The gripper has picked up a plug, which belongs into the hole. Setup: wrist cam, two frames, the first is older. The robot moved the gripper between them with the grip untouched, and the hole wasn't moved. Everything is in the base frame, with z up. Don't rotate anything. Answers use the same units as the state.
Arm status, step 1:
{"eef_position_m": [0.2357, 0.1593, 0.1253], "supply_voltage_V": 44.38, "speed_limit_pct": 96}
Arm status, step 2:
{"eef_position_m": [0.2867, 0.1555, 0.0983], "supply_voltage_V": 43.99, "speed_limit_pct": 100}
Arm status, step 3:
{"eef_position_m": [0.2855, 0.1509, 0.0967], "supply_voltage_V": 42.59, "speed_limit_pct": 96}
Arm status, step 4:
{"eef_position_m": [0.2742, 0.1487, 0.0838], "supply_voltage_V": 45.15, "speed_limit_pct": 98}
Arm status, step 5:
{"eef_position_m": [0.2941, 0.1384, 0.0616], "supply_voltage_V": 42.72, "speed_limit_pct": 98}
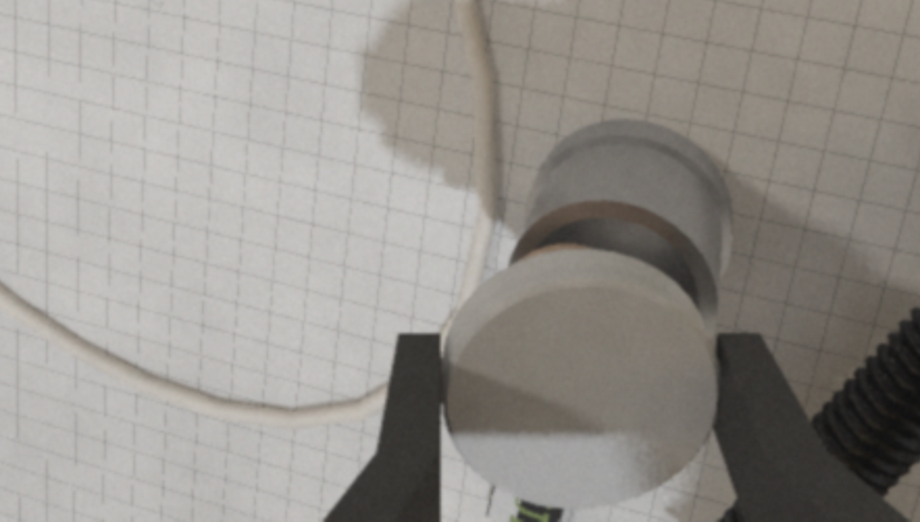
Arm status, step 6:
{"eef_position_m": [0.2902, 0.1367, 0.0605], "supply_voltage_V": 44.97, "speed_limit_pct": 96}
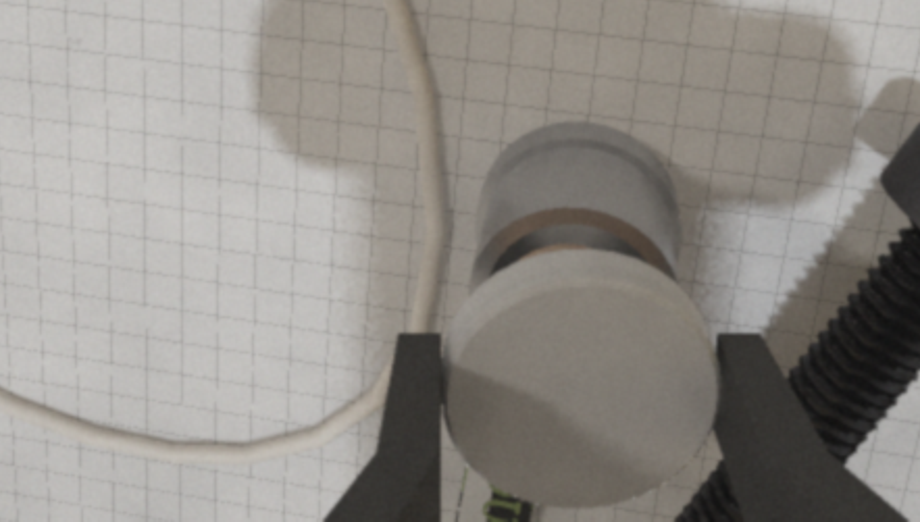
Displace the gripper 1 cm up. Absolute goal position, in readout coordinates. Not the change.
[0.2902, 0.1367, 0.0705]
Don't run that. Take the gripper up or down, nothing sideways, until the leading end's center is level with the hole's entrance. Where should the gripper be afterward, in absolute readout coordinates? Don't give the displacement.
[0.2902, 0.1367, 0.0584]
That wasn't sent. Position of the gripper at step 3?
[0.2855, 0.1509, 0.0967]
